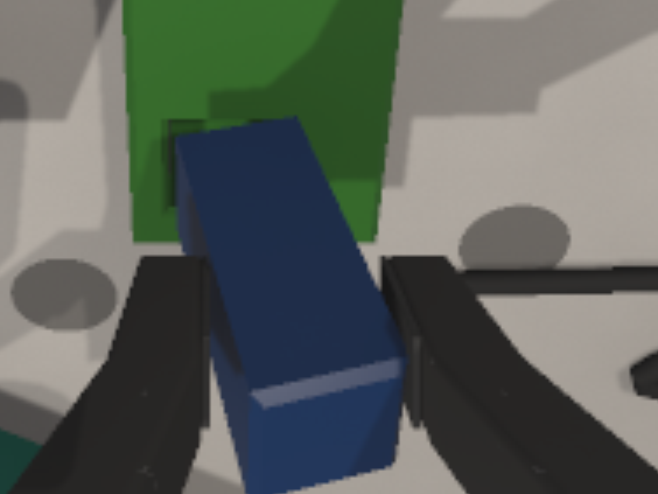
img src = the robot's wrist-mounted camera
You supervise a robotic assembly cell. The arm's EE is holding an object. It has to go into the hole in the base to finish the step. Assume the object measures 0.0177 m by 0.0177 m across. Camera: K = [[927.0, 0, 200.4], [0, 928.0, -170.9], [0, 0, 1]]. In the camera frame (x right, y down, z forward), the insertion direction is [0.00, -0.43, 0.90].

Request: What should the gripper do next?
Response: Swing the object's tail end 13 degrees left, pivoting on its tip. Move the object 1.1 mm left and 5.9 mm farther from the camera. Then guide it straight in.
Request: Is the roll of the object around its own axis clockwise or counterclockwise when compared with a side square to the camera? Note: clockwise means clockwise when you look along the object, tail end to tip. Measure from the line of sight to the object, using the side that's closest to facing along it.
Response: clockwise
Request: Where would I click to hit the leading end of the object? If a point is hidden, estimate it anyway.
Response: (234, 167)
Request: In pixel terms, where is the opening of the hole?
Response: (227, 168)
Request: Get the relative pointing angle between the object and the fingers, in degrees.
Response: 27 degrees
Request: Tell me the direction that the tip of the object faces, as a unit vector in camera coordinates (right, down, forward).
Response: [-0.23, -0.40, 0.89]
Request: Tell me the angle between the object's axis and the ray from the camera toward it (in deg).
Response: 47 degrees
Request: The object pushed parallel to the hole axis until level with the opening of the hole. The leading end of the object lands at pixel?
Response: (232, 139)
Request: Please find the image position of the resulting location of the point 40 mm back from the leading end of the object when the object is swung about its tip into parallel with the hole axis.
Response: (246, 452)
